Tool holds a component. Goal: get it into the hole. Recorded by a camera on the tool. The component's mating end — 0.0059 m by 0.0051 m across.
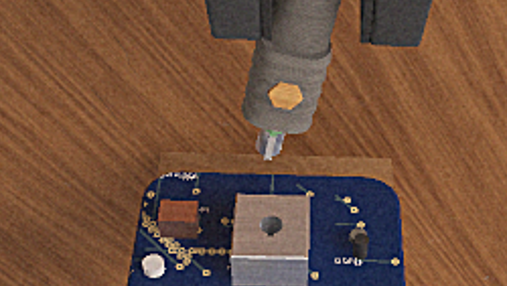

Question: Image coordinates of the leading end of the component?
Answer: (267, 148)
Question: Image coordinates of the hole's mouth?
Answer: (271, 224)
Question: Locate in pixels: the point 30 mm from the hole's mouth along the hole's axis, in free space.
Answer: (269, 129)
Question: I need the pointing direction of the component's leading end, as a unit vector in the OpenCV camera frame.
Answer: [-0.22, 0.61, 0.76]
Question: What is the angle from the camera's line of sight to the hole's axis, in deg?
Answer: 40°
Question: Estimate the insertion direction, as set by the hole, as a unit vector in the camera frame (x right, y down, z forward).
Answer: [-0.03, 0.62, 0.79]
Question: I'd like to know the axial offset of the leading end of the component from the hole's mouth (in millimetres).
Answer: 28.2 mm
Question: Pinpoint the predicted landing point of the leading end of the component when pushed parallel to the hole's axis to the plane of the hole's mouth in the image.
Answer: (269, 236)
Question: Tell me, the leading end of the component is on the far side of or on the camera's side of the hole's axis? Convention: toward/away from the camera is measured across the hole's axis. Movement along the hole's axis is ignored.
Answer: camera's side
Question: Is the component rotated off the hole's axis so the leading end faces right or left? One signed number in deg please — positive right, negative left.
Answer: -11
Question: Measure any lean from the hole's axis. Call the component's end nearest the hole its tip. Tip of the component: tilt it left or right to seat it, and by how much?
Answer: Right by 11°
